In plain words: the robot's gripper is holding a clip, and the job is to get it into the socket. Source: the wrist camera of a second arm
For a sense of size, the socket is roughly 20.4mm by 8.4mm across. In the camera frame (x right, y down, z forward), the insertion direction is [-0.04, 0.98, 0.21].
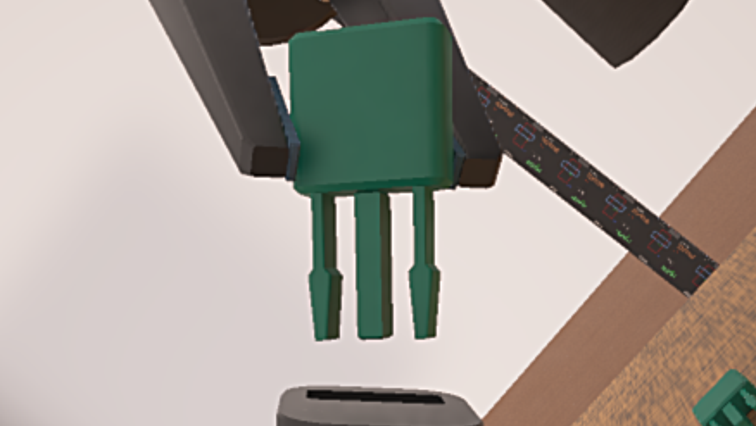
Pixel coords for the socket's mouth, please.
(374, 396)

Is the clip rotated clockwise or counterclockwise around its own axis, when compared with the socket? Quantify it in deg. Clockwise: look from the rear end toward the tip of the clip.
clockwise, 18°

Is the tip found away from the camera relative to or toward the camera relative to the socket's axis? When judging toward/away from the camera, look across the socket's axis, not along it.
away

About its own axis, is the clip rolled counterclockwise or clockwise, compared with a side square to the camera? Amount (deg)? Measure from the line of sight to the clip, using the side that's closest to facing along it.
clockwise, 14°

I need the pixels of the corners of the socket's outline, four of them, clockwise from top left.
(306, 389), (439, 394), (446, 404), (305, 399)

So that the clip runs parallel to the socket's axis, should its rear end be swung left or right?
right

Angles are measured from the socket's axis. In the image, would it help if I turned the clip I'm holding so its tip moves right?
No

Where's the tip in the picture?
(375, 339)

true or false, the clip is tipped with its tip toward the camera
true

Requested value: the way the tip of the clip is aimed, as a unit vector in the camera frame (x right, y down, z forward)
[0.03, 0.99, 0.13]

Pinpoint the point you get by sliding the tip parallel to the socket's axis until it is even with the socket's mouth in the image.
(373, 389)

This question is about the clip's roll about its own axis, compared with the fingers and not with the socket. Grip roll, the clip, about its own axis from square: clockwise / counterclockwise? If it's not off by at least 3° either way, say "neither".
clockwise

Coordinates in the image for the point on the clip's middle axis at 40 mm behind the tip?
(370, 66)

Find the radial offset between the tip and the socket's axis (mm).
6 mm

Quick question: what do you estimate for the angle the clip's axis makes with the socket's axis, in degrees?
6°
